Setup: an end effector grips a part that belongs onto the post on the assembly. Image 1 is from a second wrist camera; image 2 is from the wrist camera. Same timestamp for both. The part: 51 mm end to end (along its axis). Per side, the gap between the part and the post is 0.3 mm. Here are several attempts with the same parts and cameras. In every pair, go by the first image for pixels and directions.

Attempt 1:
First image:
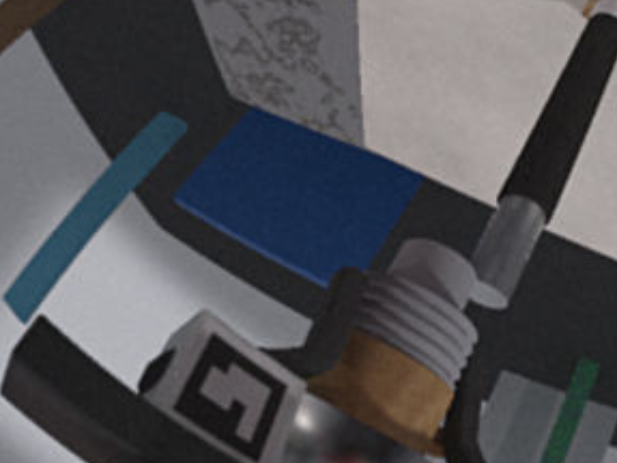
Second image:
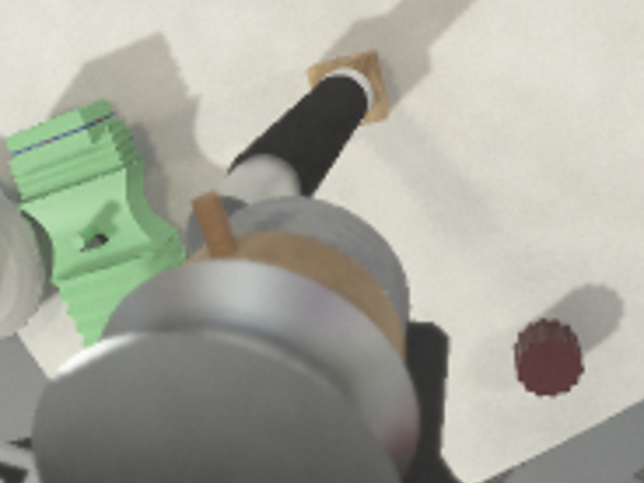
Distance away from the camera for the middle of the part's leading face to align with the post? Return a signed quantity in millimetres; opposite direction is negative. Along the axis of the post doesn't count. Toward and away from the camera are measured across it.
7.7

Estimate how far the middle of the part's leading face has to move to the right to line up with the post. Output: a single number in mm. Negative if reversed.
10.8
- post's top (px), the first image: (482, 294)

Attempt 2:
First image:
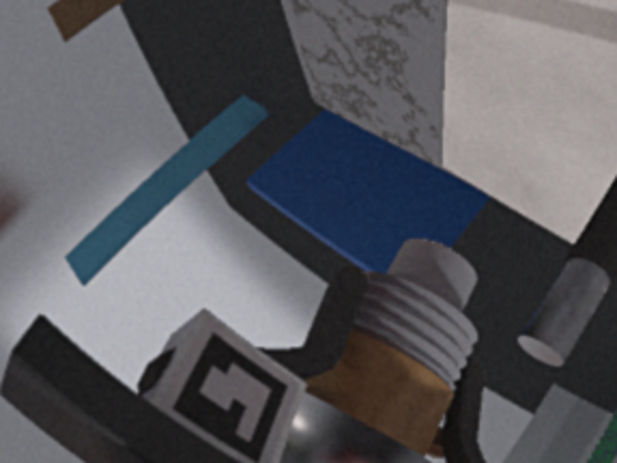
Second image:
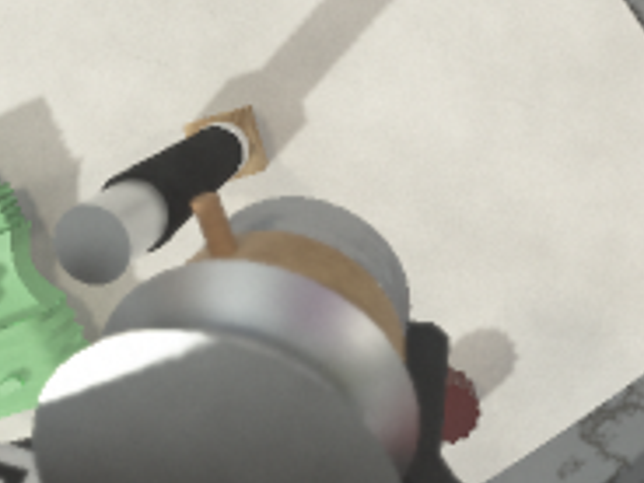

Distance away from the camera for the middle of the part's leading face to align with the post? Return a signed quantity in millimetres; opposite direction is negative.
15.1

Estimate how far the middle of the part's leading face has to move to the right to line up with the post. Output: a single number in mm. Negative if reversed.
28.3
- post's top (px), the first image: (540, 351)

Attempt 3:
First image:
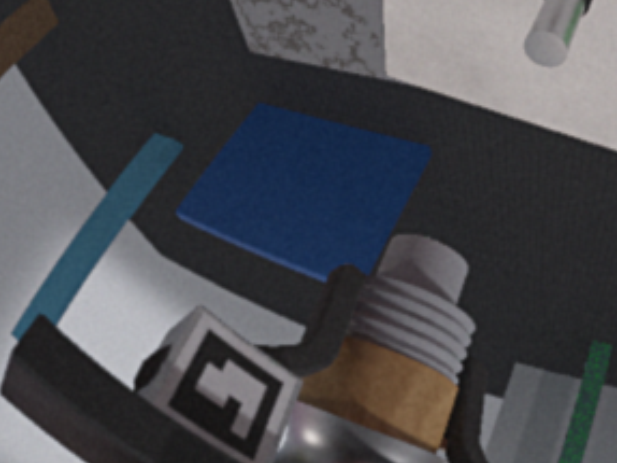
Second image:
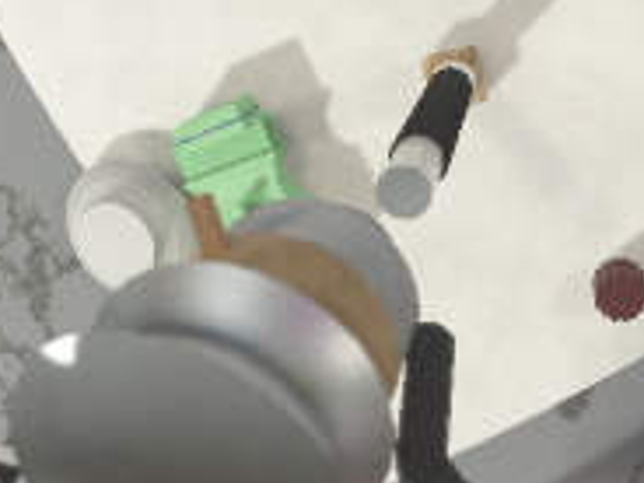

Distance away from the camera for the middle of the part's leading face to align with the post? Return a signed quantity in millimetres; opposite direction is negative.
-9.7

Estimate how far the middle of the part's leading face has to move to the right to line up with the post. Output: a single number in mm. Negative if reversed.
4.8
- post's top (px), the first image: (545, 49)

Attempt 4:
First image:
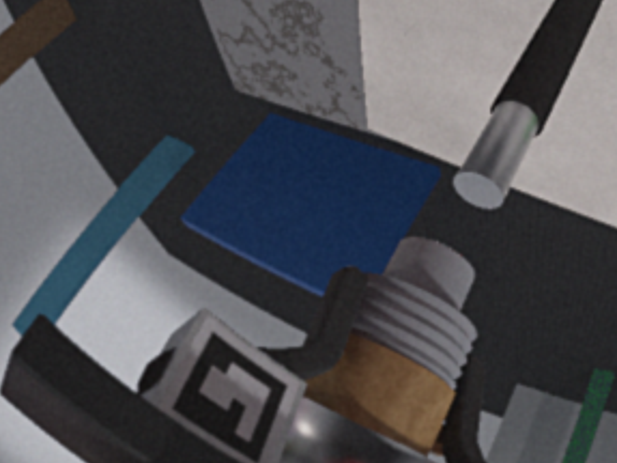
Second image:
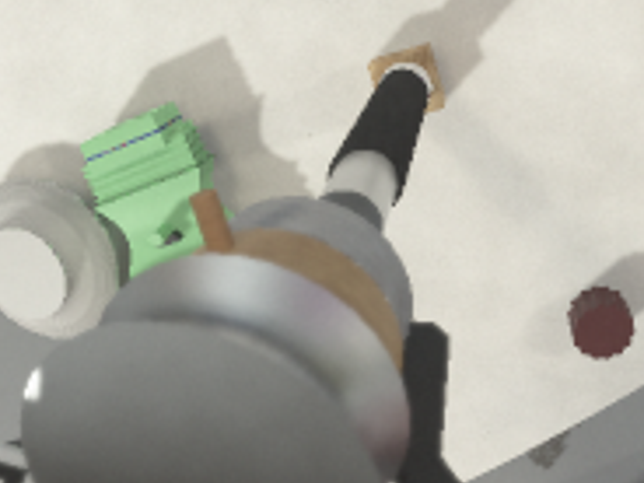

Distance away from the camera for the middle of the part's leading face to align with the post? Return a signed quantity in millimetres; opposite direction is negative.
-1.5

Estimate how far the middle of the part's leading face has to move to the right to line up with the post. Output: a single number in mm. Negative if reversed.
0.7
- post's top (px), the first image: (478, 190)
